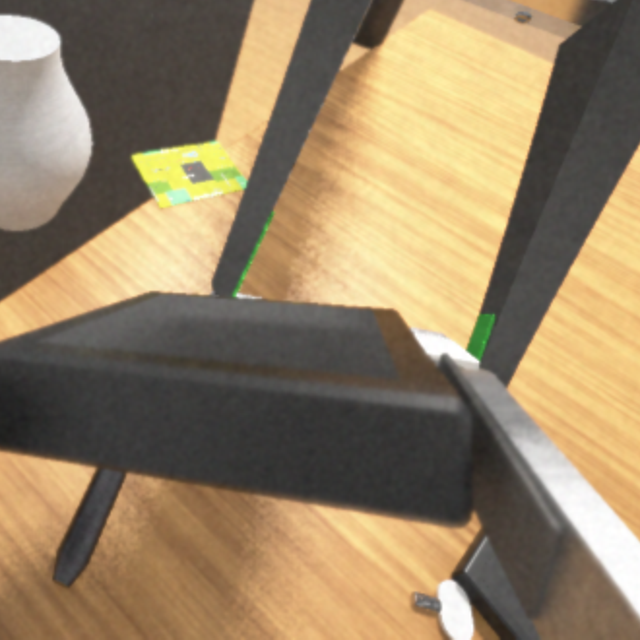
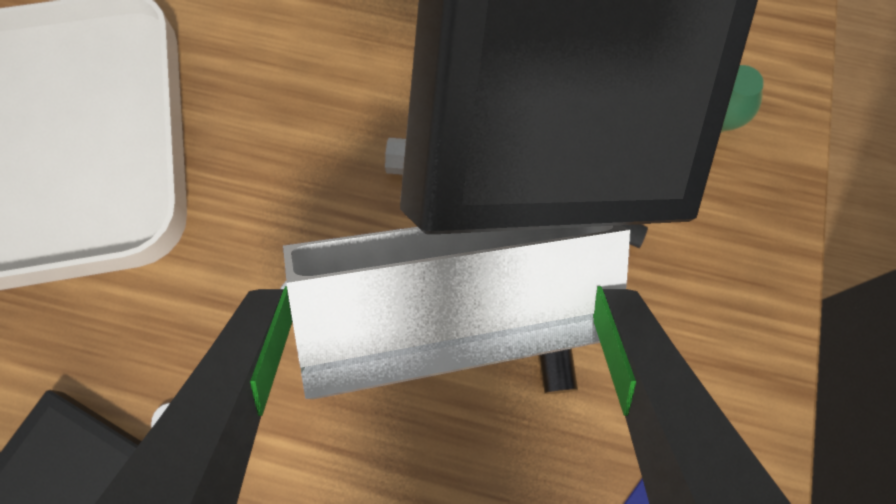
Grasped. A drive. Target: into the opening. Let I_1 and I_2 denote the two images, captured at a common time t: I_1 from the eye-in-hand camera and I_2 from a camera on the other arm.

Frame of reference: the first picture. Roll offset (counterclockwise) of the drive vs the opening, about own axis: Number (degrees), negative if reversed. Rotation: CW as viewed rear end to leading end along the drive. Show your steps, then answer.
Across its leading end, its midline runs from [149, 316] to [395, 337]
Matched to the opening, that would run from [151, 298] to [394, 356]
So it's rolled about 8° counterclockwise
So: 8
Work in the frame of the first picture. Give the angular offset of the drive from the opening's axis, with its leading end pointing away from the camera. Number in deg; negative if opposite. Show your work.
Leading end at [265, 326]
50 mm back along its center line: [204, 405]
If it were straight, that would be at [264, 441]
The difference has a component of 43.0 px towards the camera
At about 8.59 px/mm, that's 43.0 / 8.59 = 5.0 mm
Its rear end leans asin(5.0 / 50) = 6° that way, so its leading end points away from the camera
So: 6
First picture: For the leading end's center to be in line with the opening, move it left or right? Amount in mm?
right, 12.2 mm
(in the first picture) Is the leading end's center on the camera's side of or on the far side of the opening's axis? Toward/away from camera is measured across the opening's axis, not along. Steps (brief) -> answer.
The first picture: leading end at [265, 326], opening at [330, 373]
The second picture: leading end at [557, 217], opening at [455, 237]
Let g be the gap along the axis, d the offset away from the first picture's camera, and s the offset to the right in the first picture
s ≈ -12.2 mm
In the first picture it looks -13.2 mm out along the axis: 0.36 g + 0.92 d + 0.13 s = -13.2
In the second picture it looks 2.7 mm out along the axis: 0.93 g + 0.29 d - 0.21 s = 2.7
Solving: g = 4.7 mm, d = -14.4 mm
So: camera's side
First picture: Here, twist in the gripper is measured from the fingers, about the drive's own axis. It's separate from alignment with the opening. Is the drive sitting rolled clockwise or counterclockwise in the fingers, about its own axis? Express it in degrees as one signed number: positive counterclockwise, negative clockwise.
-1
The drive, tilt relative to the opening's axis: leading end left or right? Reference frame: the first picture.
right
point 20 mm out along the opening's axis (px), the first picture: [345, 414]
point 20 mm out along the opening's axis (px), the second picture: [450, 131]
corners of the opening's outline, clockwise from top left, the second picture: [290, 247], [582, 205], [620, 228], [294, 278]
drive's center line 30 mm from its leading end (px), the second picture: [590, 41]
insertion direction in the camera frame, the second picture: [0.05, 0.93, 0.37]
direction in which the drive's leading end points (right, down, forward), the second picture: [-0.11, 0.92, 0.38]
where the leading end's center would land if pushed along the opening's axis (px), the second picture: [556, 241]
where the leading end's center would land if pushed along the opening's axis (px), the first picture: [265, 320]
